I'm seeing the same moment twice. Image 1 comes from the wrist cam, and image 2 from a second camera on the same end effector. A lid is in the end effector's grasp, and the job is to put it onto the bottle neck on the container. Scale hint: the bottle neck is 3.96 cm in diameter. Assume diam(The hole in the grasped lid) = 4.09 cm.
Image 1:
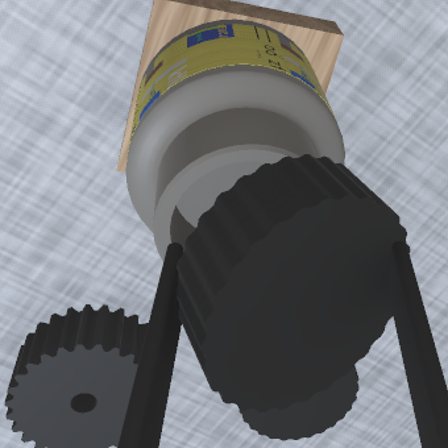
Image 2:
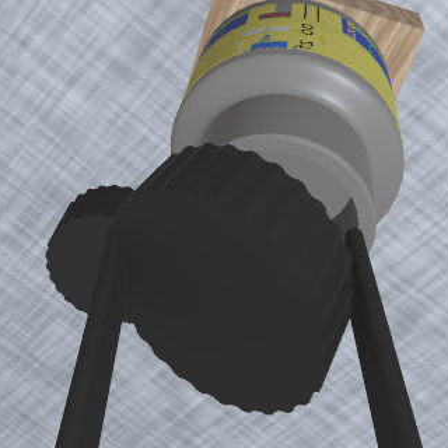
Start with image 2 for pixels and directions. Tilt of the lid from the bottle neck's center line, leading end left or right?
right
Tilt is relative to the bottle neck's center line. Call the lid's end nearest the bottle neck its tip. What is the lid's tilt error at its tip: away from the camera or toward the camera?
The tip is off by 2.4° toward the camera.
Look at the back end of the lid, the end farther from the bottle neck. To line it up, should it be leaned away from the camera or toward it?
Toward it
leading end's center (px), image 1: [278, 253]
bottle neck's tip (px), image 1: [245, 226]
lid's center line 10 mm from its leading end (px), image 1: [303, 288]
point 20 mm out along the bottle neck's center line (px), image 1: [255, 301]
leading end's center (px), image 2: [244, 246]
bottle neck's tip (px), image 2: [277, 219]
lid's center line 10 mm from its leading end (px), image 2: [218, 284]
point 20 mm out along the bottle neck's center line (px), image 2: [269, 301]
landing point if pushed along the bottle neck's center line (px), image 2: [249, 215]
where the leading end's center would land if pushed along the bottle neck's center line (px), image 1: [272, 224]
